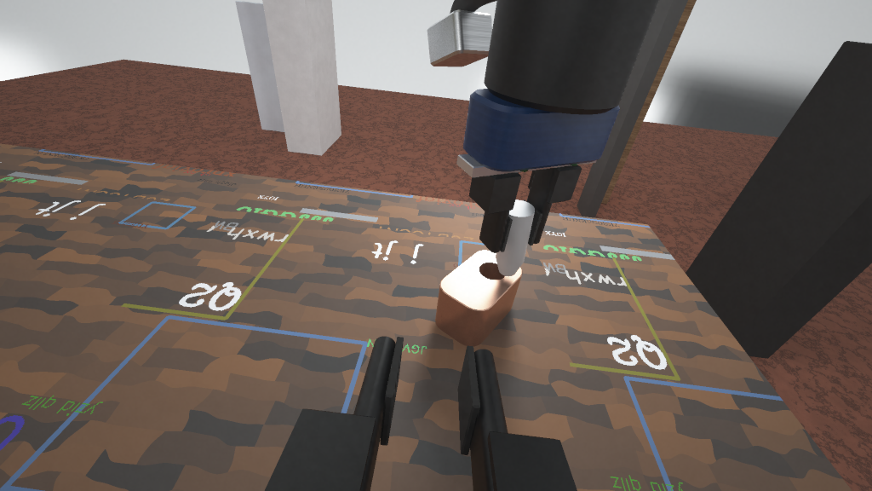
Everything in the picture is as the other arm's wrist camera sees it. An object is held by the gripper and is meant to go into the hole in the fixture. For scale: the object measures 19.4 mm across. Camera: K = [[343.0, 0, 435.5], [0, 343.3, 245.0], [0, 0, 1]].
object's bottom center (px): (507, 270)
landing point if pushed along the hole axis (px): (506, 275)
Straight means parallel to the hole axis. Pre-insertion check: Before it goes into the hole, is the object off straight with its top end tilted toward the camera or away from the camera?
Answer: Its top end is tilted 3.8° toward the camera.
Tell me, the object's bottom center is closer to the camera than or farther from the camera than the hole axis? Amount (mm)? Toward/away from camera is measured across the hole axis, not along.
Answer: 0.6 mm closer
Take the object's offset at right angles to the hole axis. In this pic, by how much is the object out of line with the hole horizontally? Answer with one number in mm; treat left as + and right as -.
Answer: -10.1 mm
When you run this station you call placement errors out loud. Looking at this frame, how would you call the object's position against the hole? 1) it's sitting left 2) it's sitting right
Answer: 2
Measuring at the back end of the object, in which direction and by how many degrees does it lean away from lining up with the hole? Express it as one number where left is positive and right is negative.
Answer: +4.0°
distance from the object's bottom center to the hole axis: 10.1 mm
